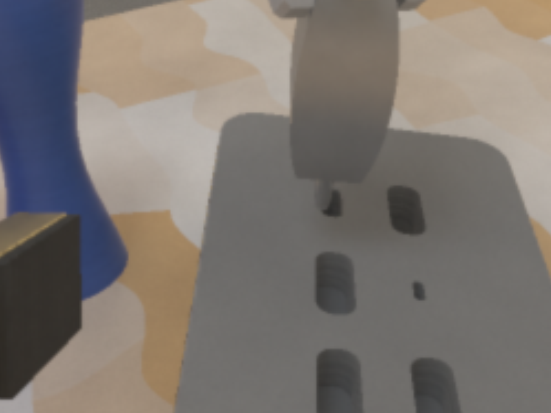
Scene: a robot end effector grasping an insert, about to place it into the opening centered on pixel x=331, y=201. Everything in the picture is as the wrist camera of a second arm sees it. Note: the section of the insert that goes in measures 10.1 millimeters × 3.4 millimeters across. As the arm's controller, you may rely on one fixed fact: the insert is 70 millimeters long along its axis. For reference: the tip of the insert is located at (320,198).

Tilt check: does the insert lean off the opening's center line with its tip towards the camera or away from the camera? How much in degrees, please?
away, 0.7 degrees
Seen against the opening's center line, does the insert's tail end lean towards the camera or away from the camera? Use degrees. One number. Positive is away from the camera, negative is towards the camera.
-0.7
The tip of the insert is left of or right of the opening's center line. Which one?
left
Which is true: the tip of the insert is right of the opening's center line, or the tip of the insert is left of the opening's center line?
left
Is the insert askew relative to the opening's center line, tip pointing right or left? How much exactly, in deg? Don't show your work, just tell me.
right, 0.8 degrees
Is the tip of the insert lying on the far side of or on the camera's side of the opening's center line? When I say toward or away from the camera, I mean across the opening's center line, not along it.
camera's side
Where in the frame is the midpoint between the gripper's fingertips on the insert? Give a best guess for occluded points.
(355,9)
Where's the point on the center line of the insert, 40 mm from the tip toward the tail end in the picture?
(347,30)
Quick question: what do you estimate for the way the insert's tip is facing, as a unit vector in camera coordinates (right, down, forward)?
[-0.14, 0.88, 0.46]
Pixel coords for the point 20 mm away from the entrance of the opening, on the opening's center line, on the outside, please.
(345,127)
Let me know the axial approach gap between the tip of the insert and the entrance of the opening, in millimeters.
9.7 mm
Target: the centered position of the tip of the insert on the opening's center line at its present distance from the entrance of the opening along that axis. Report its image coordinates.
(338,166)
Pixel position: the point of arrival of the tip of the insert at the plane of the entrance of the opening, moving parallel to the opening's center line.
(314,235)
